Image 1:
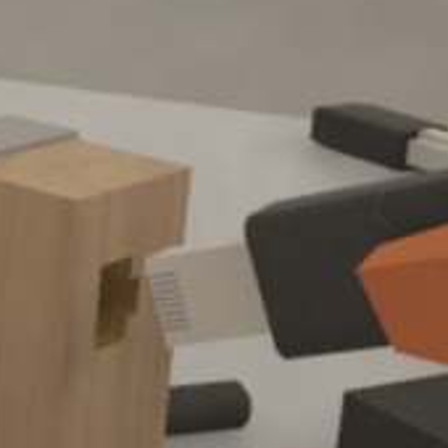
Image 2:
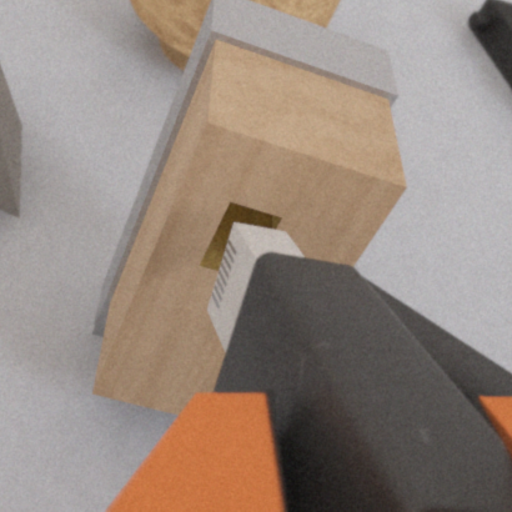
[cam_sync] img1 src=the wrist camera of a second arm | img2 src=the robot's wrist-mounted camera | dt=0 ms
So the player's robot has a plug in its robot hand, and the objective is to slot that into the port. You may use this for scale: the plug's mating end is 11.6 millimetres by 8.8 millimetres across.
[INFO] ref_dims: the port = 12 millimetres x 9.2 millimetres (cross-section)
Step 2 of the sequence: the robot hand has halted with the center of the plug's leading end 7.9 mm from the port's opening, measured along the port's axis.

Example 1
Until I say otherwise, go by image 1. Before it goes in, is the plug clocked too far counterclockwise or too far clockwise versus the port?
counterclockwise
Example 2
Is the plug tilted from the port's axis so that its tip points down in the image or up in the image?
down
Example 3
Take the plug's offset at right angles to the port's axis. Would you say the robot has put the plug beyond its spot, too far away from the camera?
No
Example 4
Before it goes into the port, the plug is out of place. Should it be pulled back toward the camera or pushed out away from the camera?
Pushed out
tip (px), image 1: (165, 297)
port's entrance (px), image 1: (113, 303)
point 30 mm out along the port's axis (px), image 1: (321, 368)
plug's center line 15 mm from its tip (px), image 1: (276, 280)
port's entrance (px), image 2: (239, 242)
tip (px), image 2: (245, 269)
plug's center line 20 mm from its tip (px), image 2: (297, 362)
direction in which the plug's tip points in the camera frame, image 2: [-0.23, -0.38, 0.89]
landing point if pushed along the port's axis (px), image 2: (246, 225)
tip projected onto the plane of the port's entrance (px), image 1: (114, 282)
